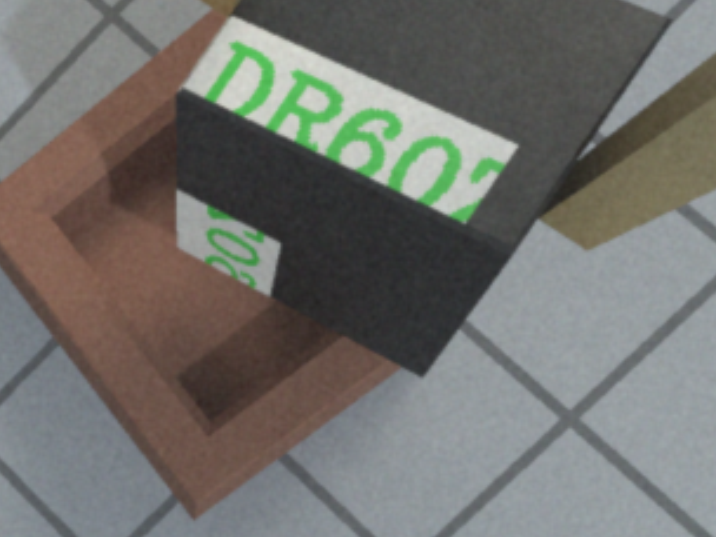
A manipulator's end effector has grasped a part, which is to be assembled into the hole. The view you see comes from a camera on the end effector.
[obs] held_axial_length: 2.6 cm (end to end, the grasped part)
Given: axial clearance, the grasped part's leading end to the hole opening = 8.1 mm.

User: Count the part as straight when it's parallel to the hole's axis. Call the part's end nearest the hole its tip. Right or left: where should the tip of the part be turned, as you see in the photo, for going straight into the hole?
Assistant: left

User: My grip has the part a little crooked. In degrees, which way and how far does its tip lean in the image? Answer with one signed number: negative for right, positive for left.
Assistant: -2°

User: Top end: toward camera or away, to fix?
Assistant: toward

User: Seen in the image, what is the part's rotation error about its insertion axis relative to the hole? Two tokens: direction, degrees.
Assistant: anticlockwise 20

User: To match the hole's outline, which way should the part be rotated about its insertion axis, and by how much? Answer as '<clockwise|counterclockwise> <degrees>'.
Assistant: clockwise 20
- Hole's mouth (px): [212, 247]
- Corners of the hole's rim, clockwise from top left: [48, 211], [213, 79], [387, 286], [210, 418]
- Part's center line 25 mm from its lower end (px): [409, 66]
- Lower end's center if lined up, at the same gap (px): [215, 216]
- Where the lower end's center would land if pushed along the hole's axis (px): [337, 260]
